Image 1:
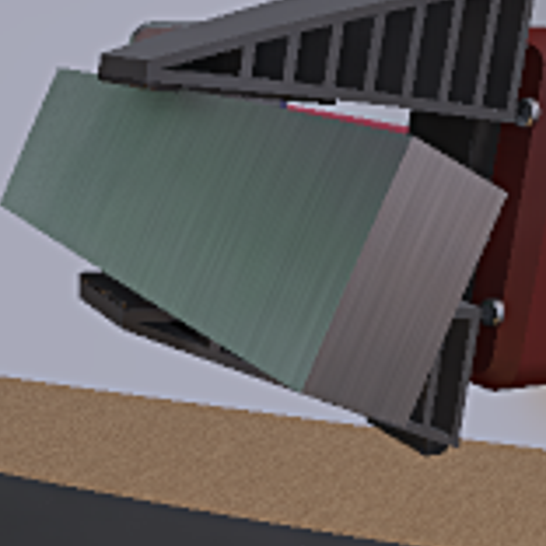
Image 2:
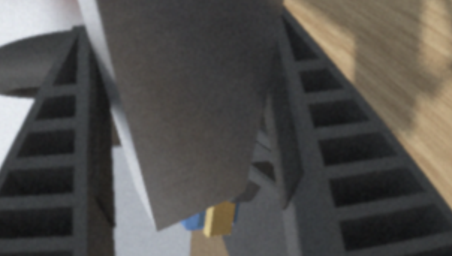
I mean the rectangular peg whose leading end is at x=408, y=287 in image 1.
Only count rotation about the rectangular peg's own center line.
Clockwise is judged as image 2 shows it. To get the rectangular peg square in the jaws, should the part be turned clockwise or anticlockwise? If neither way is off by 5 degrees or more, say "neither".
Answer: Clockwise
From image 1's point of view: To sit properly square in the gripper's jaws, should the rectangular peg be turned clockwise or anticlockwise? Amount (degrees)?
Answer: 20 degrees anticlockwise
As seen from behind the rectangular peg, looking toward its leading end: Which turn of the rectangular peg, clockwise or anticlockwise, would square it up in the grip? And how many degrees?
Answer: 20 degrees clockwise
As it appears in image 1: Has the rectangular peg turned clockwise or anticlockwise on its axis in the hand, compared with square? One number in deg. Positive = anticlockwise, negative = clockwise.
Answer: -20
